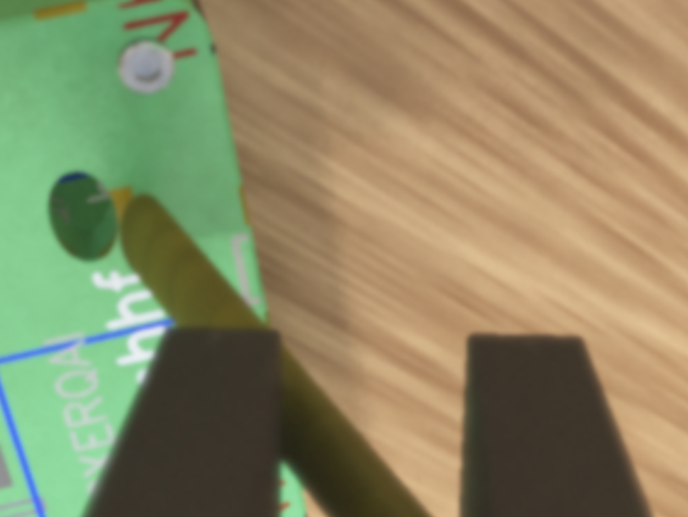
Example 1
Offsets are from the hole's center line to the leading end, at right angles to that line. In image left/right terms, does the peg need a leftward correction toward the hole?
Yes
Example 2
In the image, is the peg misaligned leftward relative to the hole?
No
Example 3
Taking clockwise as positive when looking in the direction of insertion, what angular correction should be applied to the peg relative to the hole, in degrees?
-4.7°
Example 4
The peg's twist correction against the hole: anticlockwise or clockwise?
The twist correction is anticlockwise.
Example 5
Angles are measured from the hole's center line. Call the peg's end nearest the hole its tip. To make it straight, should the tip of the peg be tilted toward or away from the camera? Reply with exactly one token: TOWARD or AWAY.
TOWARD
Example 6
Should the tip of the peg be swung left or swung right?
It should be swung right.
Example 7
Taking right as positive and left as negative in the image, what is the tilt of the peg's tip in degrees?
-14.8°
